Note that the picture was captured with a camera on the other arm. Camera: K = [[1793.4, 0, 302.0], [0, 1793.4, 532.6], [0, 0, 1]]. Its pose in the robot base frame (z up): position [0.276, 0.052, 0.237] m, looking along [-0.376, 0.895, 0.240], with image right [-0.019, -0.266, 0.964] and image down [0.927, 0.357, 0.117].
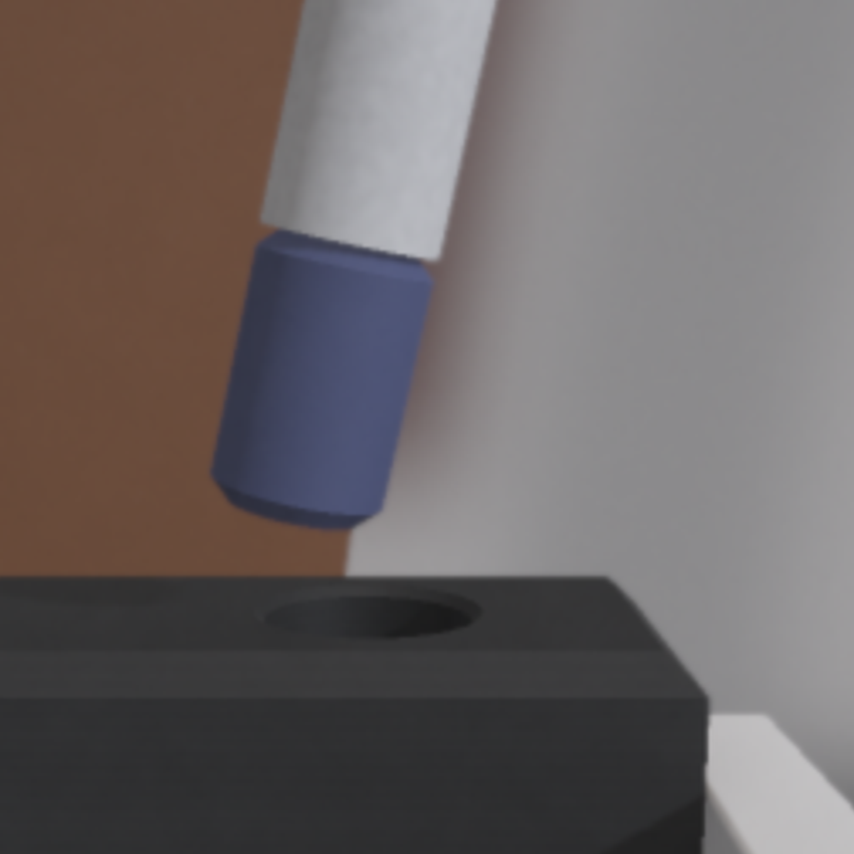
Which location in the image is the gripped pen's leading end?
(292, 512)
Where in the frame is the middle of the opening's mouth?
(368, 609)
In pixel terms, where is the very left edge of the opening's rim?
(264, 609)
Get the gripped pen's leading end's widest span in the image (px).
131 px
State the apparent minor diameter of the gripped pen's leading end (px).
24 px
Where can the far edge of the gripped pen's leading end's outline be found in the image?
(293, 500)
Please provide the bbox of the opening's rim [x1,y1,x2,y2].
[265, 586, 472, 635]
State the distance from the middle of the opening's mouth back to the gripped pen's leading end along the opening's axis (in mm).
5.5 mm
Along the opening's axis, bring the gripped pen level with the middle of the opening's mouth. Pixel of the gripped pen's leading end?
(292, 631)
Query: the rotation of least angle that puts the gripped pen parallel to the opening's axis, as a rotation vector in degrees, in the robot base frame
[6, -9, -3]
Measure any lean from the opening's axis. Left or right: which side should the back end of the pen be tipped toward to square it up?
Left
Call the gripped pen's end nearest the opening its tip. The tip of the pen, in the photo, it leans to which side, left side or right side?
left
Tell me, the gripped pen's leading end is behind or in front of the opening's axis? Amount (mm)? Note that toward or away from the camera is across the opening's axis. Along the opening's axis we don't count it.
In front, 4.2 mm
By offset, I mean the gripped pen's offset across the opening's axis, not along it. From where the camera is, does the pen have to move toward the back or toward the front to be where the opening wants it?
back
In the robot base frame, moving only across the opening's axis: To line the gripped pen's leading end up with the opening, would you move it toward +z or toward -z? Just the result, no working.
+z
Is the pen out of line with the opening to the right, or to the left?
left
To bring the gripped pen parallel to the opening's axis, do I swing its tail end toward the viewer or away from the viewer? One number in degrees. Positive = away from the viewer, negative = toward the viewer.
0
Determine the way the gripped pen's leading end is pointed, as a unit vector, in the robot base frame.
[0.82, 0.57, -0.04]
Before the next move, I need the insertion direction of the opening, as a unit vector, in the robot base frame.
[0.84, 0.52, 0.16]
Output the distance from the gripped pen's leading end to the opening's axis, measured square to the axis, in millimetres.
5.5 mm
